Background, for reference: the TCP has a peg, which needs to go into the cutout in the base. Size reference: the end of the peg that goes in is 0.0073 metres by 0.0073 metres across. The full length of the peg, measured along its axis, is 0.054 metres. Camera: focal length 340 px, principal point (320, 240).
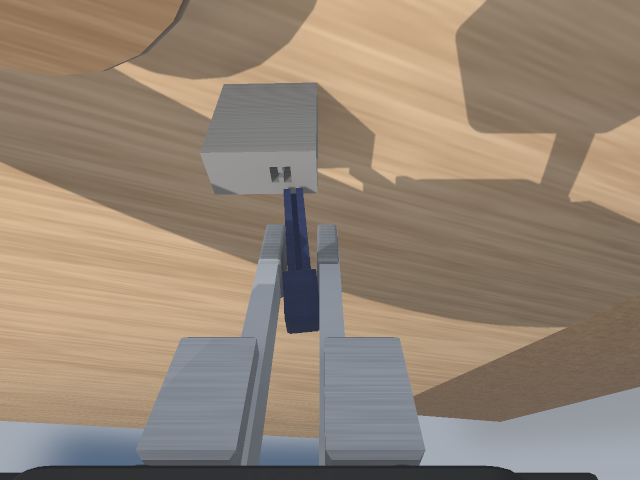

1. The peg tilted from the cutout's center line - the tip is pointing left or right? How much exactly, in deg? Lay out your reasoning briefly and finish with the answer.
Tip at (293, 195)
50 mm back along its center line: (302, 313)
If it were straight, that would be at (285, 314)
The difference has a component of 17.1 px right
At about 3.37 px/mm, that's 17.1 / 3.37 = 5.1 mm
Its rear end leans asin(5.1 / 50) = 6° that way, so its tip points left
Answer: Left, 6 deg
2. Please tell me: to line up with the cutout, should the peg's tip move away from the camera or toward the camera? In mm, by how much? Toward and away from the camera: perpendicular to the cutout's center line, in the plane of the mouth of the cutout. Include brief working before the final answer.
Tip at (293, 195), cutout at (280, 174)
Gap along the axis ≈ 1.9 mm
Pushed straight in, it lands at (293, 191)
Its miss has a component of 15.2 px away from the camera
Scale that way ≈ 1.95 px/mm
Offset = 15.2 / 1.95 = 7.8 mm
Answer: Toward, 7.8 mm
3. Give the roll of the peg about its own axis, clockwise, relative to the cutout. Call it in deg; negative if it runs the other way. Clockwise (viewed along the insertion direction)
1
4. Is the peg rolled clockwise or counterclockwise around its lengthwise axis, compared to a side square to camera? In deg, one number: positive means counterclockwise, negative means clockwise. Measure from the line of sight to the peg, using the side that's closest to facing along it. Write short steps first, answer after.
Across its tip, its midline runs from (284, 195) to (303, 194)
Square to the camera, that would run from (284, 195) to (303, 194)
So it's rolled about 0°
Answer: 0
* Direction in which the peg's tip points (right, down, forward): [-0.10, -0.78, 0.61]
